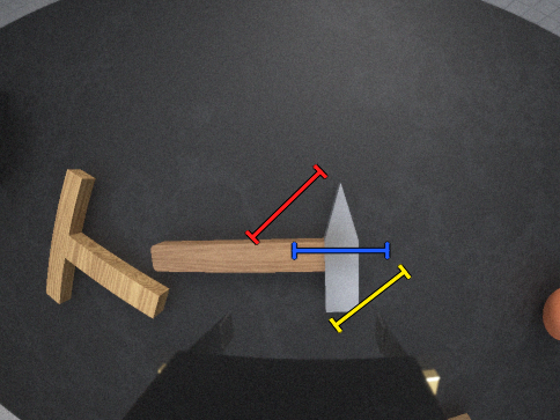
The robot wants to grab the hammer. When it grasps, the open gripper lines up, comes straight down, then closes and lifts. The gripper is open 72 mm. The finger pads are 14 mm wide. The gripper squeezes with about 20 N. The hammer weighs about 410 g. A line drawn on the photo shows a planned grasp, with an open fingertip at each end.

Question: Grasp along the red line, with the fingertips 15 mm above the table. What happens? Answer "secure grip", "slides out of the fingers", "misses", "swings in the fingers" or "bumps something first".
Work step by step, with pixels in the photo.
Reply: Open fingertips: [252, 237] and [320, 171]
Way in: a finger hits the hammer at [257, 244].
Answer: bumps something first
